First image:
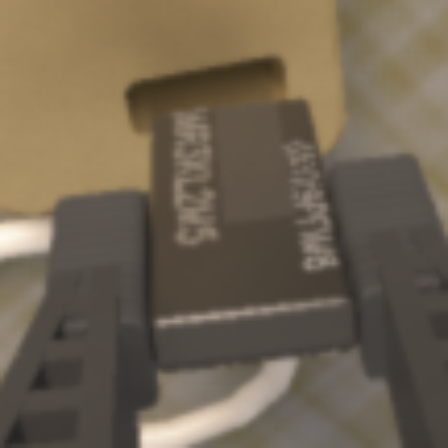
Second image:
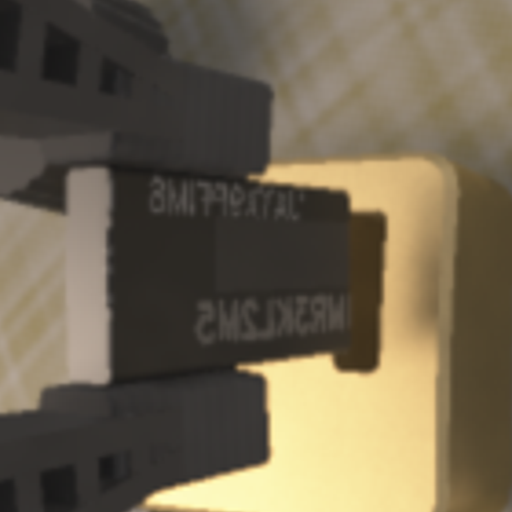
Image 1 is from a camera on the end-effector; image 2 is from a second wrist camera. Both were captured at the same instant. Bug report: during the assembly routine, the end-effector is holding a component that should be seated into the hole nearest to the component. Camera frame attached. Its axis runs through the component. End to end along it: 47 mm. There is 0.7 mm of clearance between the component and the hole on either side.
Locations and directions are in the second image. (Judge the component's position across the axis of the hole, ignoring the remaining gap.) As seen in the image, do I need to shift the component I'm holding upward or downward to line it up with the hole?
downward
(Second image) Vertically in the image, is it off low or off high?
High
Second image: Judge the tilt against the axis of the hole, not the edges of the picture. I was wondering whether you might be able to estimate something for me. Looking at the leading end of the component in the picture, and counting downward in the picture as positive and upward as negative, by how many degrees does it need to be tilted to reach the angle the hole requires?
+7.3°
